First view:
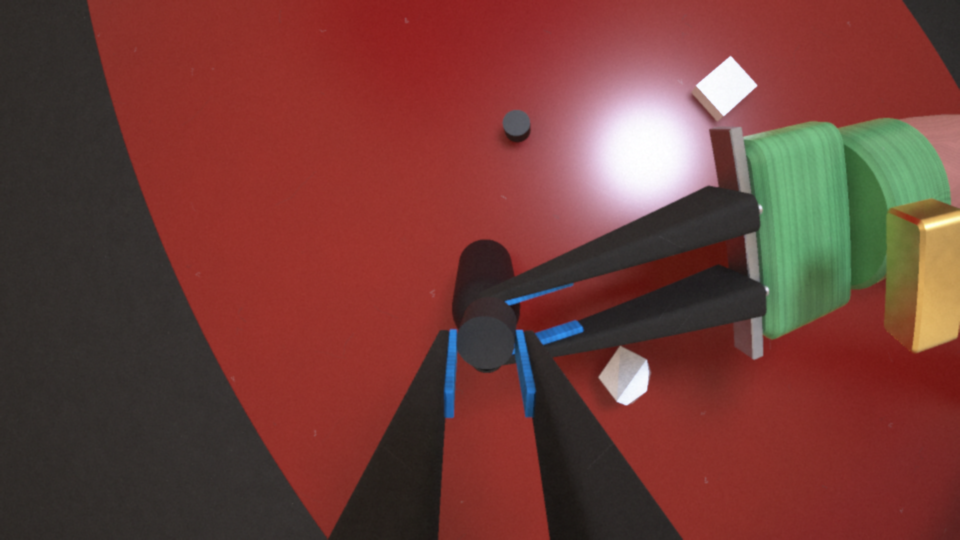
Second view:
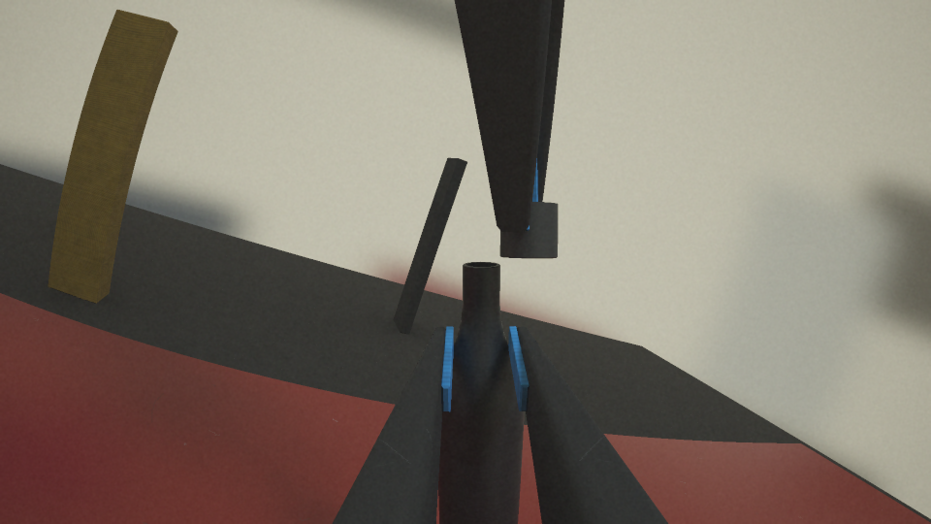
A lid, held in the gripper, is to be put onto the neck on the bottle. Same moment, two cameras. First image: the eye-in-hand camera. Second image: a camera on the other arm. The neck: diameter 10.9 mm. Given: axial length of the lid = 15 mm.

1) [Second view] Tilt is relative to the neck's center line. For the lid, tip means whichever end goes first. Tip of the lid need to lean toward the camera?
No
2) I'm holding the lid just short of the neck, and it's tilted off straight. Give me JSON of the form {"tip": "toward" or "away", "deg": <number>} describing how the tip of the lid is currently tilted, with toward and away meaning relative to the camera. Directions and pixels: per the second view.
{"tip": "toward", "deg": 6}
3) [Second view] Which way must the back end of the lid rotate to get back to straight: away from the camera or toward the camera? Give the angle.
Toward the camera, 6°
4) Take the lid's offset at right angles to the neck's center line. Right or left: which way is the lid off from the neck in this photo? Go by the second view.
It's off to the right.
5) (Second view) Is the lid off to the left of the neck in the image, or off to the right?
It's off to the right.
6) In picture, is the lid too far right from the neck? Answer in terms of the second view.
Yes
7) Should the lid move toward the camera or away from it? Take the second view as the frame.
away
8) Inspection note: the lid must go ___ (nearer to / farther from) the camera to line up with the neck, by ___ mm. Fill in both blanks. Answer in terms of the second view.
Farther from, 3.2 mm
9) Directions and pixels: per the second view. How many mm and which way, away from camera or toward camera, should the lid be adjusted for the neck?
3.2 mm away from the camera.
